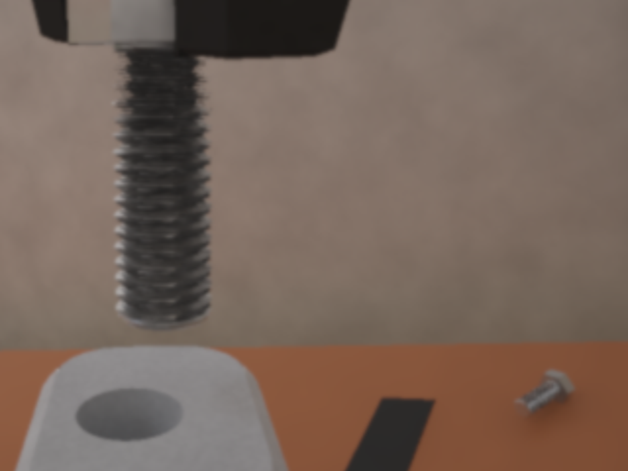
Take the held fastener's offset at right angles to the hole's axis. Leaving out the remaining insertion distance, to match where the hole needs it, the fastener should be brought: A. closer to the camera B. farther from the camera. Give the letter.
A
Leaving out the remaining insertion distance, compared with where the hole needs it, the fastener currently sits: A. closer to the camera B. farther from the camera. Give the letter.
B
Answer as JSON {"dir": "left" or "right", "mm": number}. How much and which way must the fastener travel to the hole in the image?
{"dir": "left", "mm": 3.6}
